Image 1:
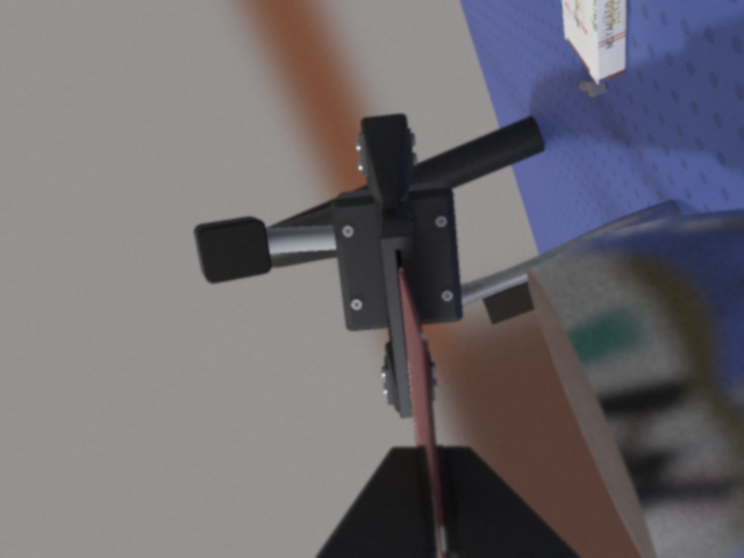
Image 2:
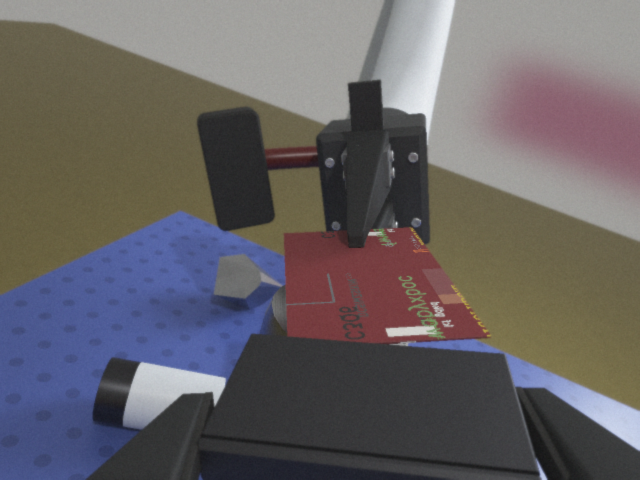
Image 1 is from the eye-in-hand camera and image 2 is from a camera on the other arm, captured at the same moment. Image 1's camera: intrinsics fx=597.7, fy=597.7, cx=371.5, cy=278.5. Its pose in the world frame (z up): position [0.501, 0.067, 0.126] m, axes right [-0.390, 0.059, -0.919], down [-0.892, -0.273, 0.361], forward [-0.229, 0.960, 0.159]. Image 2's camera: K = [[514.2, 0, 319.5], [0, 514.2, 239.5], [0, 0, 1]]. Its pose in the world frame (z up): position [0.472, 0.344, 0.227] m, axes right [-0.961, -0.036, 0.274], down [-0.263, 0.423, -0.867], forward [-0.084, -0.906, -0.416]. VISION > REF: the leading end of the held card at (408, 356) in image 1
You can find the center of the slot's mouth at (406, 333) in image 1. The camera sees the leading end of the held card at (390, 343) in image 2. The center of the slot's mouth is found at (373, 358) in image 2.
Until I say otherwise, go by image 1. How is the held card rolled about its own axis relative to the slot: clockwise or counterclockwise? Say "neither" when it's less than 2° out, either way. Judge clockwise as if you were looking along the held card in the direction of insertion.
neither

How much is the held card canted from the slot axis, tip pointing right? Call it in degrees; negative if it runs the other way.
-2

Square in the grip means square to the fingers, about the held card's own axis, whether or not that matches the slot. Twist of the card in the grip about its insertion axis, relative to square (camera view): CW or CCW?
CCW

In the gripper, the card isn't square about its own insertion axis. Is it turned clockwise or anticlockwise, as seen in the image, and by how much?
anticlockwise, 5°

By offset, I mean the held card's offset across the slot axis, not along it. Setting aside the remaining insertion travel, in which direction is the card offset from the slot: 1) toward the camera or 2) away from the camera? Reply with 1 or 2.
2

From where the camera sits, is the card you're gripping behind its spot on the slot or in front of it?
Behind

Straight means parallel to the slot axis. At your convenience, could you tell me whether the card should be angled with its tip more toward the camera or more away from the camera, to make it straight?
Toward

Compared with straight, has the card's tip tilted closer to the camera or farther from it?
Farther from the camera.
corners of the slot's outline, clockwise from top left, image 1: (395, 252), (400, 252), (416, 404), (411, 405)
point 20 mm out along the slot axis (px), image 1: (409, 366)
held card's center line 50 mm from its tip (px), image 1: (421, 422)
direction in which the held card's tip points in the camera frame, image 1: [0.00, -0.15, 0.99]
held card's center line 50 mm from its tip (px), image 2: (361, 265)
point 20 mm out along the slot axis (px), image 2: (377, 316)
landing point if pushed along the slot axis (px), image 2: (390, 359)
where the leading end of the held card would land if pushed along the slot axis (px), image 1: (407, 345)

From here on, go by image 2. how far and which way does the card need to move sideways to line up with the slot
4.2 mm left

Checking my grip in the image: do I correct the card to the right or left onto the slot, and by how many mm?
Left, 4.2 mm
